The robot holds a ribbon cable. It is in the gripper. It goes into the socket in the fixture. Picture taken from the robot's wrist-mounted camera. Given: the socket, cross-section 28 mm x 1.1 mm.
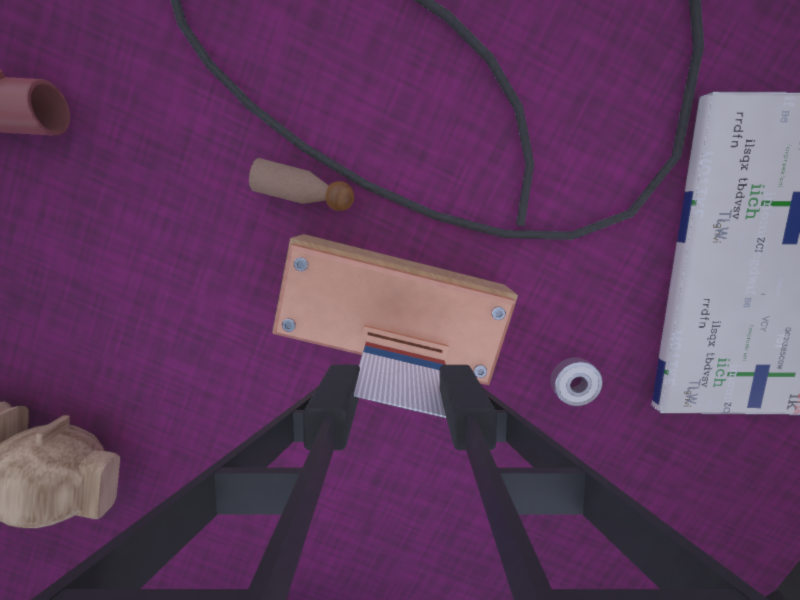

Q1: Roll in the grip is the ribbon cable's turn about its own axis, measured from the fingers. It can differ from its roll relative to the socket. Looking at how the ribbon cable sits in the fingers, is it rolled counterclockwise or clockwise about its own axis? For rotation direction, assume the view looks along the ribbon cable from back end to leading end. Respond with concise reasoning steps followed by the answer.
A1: Across its leading end, its midline runs from (367, 342) to (443, 361)
Square in the fingers, that would run from (365, 351) to (444, 352)
So it's rolled about 14° clockwise
Answer: clockwise
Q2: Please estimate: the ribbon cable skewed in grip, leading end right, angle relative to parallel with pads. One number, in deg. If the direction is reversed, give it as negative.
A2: 0
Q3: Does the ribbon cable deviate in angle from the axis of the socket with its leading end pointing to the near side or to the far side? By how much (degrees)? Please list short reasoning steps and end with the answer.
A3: If it were straight, the ribbon cable would be seen about 20° from end-on
It's seen about 20° from end-on
Its back end leans 20 - 20 = 0°
Answer: 0 deg
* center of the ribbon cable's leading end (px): (405, 351)
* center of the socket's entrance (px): (405, 342)
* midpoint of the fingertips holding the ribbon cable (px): (399, 379)
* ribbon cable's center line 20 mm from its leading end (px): (405, 375)
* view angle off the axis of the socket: 19 deg
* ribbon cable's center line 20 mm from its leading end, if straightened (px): (405, 375)
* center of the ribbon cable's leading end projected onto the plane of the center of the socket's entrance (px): (405, 342)
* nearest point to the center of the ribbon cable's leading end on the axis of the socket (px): (405, 352)
